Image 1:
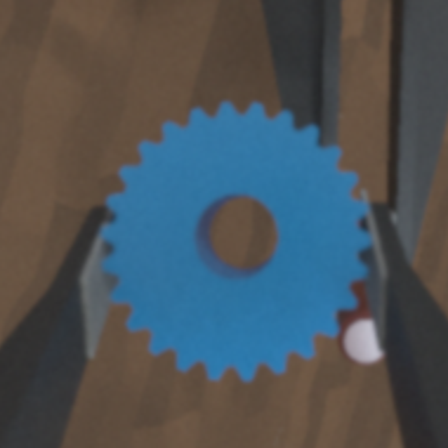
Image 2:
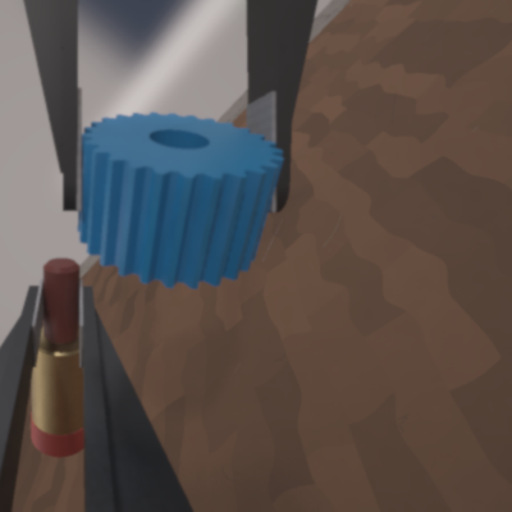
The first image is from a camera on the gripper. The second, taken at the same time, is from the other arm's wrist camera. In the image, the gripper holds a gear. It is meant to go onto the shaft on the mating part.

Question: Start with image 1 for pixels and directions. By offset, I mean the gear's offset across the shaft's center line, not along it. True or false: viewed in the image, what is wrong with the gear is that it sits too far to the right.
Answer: False
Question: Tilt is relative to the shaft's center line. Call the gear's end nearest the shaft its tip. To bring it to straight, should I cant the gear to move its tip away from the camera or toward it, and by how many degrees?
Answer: Tip toward the camera, 15°
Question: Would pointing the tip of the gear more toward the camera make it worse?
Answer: No
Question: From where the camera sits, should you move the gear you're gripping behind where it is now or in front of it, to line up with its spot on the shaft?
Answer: Behind
